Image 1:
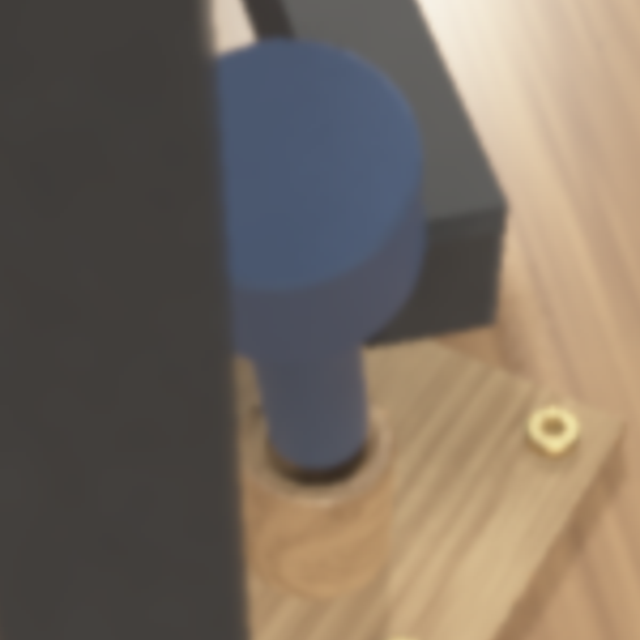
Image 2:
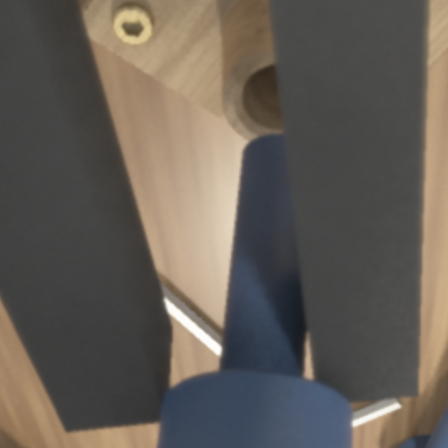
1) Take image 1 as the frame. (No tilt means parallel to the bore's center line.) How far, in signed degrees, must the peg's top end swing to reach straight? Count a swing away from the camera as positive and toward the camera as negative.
+16°

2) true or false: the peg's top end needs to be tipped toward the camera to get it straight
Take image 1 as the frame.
false

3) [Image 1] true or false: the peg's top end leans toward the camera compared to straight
true

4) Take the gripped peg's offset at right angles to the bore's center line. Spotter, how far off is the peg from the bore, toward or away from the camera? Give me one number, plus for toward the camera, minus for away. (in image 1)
+3.2 mm

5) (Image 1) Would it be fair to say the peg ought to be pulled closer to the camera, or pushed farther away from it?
pushed

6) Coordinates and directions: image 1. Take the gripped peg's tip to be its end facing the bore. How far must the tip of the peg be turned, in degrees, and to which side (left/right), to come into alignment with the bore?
4 degrees, left

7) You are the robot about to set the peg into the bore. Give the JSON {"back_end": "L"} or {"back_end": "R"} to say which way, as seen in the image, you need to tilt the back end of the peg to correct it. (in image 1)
{"back_end": "R"}

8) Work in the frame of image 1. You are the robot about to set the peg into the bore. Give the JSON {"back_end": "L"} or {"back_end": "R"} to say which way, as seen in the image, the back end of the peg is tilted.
{"back_end": "L"}
